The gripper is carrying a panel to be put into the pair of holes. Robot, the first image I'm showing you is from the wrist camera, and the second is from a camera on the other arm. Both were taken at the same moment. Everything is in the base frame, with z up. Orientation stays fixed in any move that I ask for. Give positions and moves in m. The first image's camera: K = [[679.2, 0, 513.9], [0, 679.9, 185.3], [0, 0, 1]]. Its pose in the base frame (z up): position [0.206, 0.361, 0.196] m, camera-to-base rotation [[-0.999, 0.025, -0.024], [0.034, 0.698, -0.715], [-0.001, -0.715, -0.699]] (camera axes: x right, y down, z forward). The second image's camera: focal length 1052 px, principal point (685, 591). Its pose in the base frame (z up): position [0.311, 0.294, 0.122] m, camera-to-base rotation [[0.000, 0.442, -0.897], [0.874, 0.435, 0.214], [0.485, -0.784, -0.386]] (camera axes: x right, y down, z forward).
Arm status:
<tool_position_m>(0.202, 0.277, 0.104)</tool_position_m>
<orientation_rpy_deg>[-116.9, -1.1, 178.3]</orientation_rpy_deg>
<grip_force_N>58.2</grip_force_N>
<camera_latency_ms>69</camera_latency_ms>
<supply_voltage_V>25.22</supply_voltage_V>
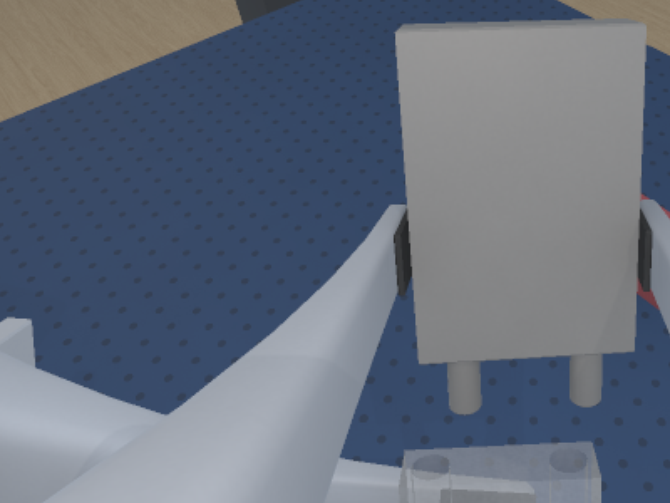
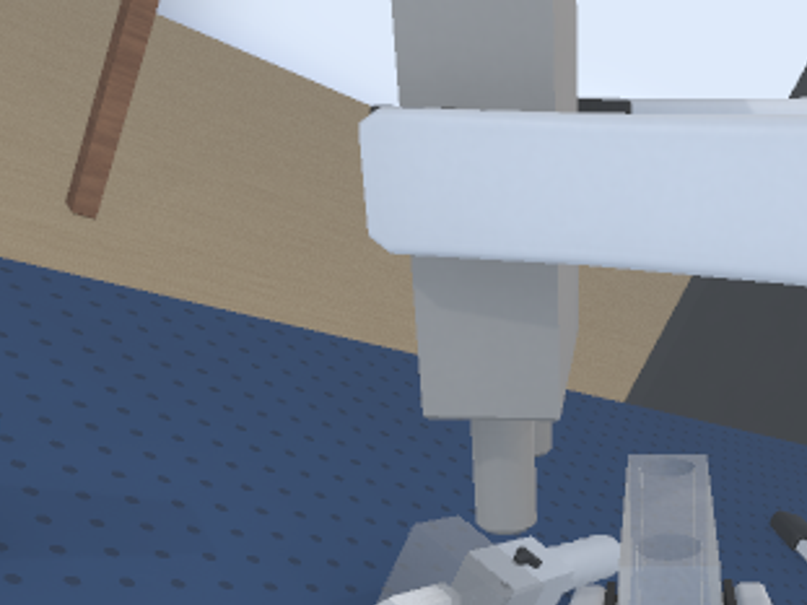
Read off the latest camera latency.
69 ms
